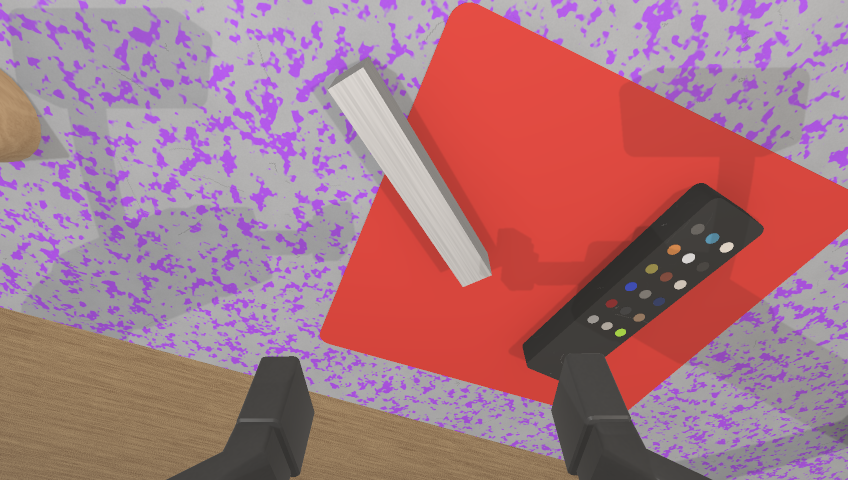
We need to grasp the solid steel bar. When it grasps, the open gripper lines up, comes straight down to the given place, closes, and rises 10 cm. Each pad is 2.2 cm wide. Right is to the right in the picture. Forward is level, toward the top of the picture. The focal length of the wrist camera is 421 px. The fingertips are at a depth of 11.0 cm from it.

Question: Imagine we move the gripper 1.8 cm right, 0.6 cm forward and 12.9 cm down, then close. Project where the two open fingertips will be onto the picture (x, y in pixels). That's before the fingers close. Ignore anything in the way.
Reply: (400, 158) and (530, 156)

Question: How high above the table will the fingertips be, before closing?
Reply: 1.0 cm

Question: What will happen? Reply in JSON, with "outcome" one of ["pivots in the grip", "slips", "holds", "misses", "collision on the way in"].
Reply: {"outcome": "collision on the way in"}
